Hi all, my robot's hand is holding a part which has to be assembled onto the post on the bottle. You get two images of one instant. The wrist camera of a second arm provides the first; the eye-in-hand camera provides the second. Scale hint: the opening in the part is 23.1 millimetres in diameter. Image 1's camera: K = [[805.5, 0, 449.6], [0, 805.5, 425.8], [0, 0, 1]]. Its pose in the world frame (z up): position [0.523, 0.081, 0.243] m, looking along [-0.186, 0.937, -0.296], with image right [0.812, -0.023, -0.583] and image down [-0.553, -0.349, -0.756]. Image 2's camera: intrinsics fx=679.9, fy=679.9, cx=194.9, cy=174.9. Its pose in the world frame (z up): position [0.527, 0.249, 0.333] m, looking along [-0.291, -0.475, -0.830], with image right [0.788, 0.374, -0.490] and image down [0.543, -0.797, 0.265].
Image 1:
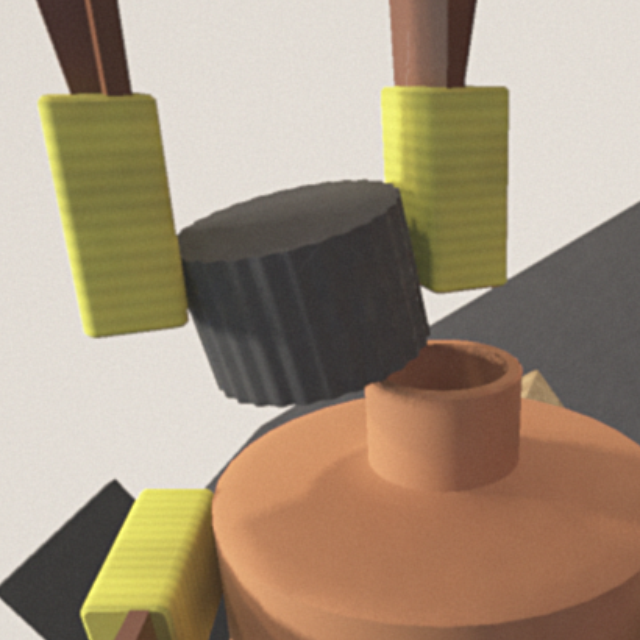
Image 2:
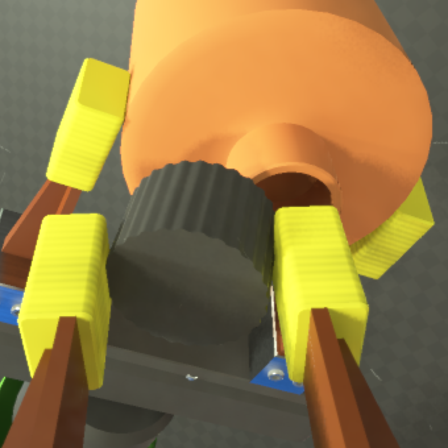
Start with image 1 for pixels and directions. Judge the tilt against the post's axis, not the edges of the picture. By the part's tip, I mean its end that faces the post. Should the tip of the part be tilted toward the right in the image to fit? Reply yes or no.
no
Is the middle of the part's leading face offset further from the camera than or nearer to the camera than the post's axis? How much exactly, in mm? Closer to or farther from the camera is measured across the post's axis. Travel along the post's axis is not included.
Nearer, 4.3 mm
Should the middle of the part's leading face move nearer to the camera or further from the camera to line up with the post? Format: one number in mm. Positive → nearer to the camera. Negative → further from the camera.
-4.3
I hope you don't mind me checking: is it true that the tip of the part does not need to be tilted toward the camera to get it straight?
No
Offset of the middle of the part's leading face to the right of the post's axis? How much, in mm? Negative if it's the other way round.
-15.8
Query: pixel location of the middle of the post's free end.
(443, 365)
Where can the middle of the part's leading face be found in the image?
(324, 351)
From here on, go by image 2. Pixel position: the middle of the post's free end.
(286, 209)
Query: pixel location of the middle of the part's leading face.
(203, 220)
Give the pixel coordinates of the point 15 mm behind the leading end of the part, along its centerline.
(187, 279)
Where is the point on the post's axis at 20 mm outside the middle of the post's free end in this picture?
(302, 284)
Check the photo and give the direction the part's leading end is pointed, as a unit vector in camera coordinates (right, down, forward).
[0.18, -0.60, 0.78]
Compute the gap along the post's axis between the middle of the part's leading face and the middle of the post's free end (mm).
4.1 mm
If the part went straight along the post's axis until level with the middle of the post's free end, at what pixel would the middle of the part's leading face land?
(202, 206)
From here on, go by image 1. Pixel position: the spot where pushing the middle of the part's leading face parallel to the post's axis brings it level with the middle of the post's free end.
(326, 381)
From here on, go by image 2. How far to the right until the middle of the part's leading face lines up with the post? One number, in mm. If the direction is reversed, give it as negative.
16.0
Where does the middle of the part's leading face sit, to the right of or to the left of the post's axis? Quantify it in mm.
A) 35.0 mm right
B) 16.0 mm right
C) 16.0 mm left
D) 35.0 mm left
C
